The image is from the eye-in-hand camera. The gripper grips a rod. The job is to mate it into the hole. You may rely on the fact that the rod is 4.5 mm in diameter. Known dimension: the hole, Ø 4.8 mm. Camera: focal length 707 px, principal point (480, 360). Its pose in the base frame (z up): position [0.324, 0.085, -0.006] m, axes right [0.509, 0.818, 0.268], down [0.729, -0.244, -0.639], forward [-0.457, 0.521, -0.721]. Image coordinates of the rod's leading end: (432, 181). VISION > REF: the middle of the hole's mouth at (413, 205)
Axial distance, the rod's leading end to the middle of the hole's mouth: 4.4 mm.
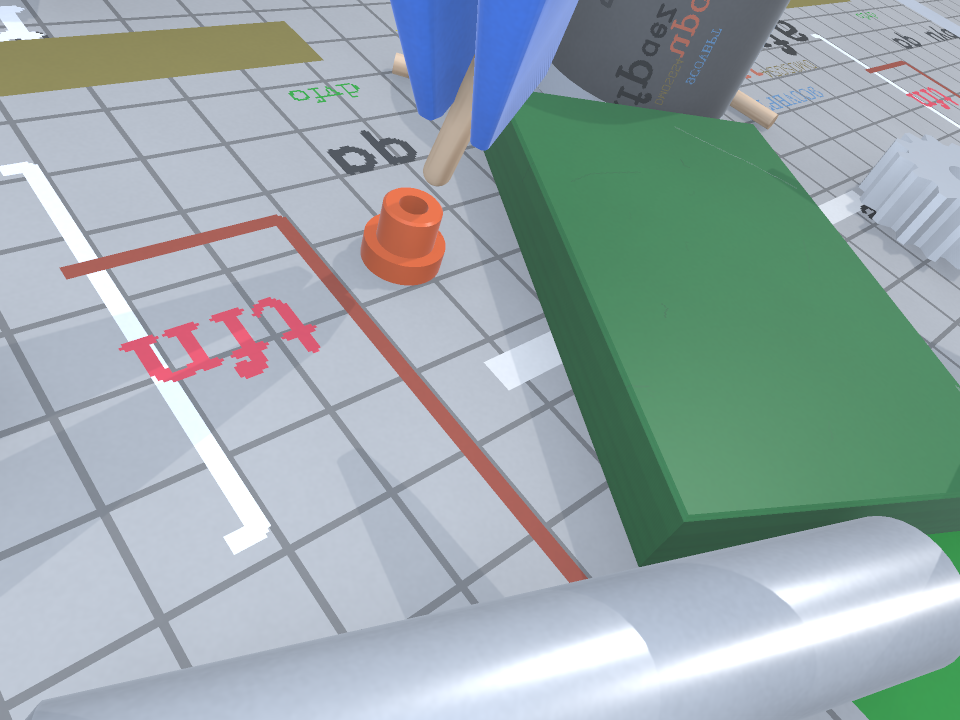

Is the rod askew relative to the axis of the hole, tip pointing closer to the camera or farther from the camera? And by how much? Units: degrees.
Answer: 5° farther
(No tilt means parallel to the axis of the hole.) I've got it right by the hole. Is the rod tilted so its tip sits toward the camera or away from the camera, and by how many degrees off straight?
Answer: Tip away from the camera, 5°
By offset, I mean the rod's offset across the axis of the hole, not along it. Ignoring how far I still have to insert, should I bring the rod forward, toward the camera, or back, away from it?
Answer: I should bring it forward.
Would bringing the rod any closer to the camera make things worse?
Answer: No
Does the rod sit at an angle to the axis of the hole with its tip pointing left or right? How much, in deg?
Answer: 8° left
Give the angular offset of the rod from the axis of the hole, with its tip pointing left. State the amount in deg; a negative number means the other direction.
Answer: 8
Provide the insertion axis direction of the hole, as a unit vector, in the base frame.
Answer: [0.00, 0.00, -1.00]
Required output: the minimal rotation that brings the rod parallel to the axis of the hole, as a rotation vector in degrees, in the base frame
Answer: [3, -9, 0]
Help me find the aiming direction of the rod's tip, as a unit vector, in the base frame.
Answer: [-0.16, -0.06, -0.99]
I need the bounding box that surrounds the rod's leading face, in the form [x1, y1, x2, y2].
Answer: [426, 176, 438, 186]
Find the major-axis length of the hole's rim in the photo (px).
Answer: 30
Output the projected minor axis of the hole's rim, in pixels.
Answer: 18
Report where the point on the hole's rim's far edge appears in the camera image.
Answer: (416, 196)
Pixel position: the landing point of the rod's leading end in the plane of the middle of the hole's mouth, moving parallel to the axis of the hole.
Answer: (426, 203)
